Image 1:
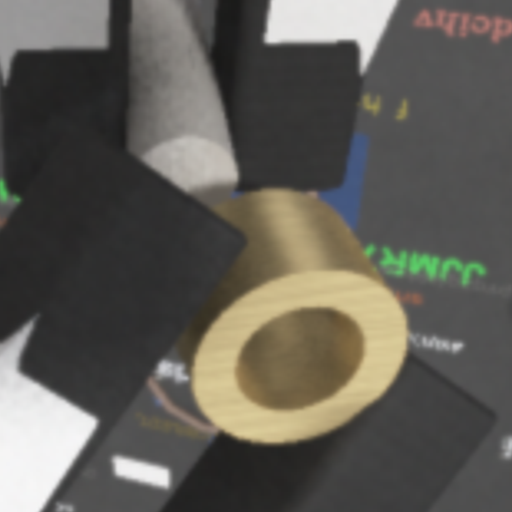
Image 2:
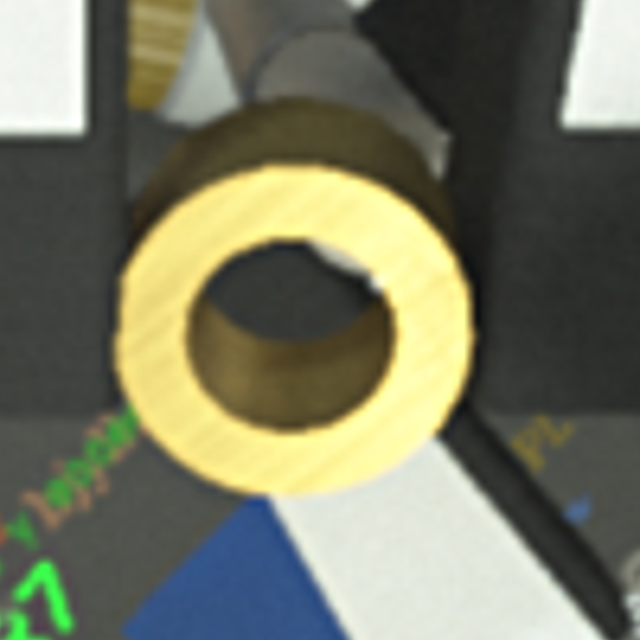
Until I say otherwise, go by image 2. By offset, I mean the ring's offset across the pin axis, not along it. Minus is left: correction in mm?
5 mm

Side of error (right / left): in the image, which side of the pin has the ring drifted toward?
Left

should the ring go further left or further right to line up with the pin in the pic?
further right

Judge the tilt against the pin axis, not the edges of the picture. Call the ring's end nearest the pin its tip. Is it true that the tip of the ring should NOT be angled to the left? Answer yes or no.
no

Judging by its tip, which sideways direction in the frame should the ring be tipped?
Left

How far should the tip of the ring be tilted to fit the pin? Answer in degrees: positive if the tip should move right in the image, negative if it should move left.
-4°

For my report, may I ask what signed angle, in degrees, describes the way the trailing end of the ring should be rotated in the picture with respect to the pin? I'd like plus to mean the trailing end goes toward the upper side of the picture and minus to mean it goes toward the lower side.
+9°

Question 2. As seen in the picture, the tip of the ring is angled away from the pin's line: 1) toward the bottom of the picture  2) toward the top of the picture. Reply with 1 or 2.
2

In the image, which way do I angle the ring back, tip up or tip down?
Tip down

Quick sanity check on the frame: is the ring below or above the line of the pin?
Below
